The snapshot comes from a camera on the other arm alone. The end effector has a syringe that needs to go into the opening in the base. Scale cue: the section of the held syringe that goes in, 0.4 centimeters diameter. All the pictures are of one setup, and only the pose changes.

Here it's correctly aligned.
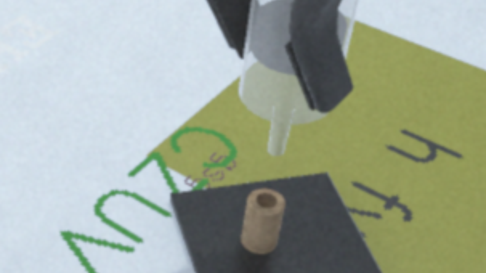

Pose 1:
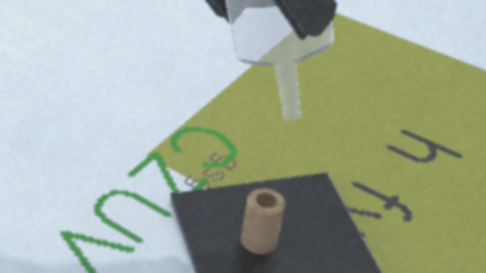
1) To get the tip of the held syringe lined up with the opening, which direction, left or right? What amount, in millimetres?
Left, 2 mm

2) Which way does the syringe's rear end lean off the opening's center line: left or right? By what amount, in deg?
Left, 16.2°
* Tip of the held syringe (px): (292, 116)
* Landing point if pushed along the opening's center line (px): (274, 204)

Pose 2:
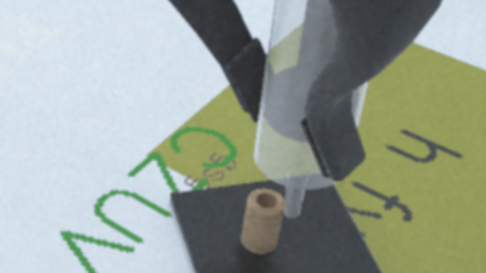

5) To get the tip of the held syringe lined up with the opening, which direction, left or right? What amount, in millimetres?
Left, 6 mm

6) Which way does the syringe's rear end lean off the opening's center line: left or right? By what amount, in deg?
Left, 1.6°
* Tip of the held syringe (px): (291, 212)
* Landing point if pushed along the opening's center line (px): (289, 221)

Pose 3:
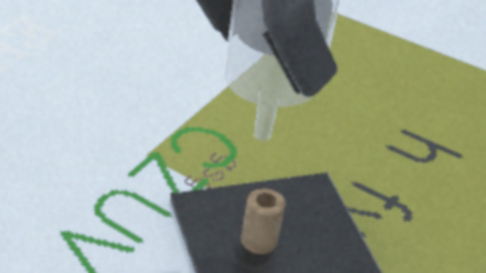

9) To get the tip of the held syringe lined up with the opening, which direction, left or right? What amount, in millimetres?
Right, 3 mm

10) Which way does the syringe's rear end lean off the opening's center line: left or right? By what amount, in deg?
0.0°
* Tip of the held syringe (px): (262, 135)
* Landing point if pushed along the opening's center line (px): (251, 200)

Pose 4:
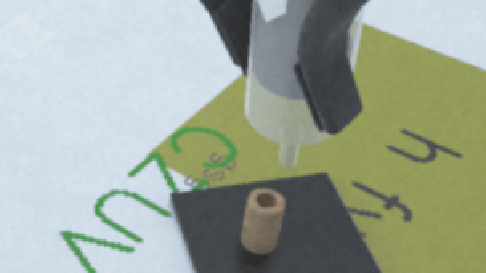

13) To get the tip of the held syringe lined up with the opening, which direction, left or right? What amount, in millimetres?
Left, 3 mm

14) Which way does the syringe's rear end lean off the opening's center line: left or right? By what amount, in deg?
Left, 2.7°
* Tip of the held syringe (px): (287, 162)
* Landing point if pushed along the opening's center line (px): (276, 215)
